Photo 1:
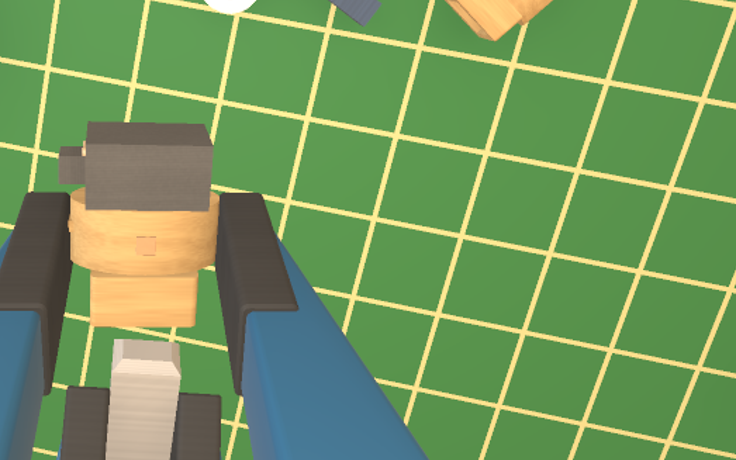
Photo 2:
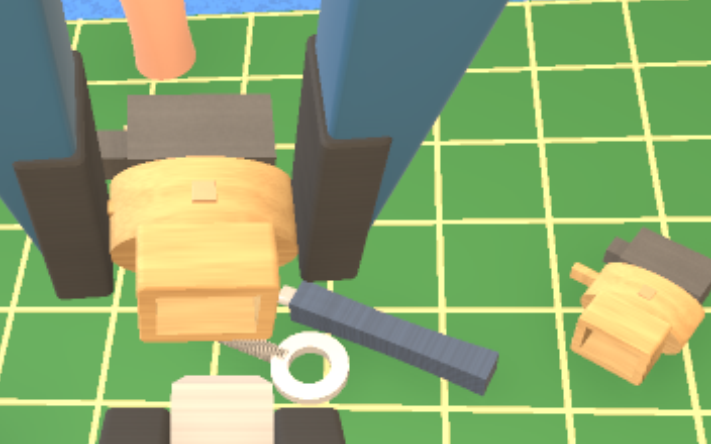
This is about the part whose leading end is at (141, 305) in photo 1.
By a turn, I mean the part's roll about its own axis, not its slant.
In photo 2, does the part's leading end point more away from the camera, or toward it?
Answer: toward
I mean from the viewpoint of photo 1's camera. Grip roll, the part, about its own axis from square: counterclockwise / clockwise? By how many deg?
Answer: counterclockwise, 2.7 degrees
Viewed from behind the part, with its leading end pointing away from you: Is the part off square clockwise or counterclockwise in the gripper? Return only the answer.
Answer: counterclockwise
